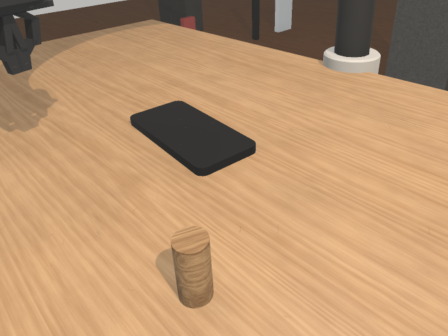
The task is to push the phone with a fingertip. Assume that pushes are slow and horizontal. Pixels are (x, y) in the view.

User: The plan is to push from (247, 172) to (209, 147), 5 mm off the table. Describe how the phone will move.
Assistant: It slides along with almost no turn.
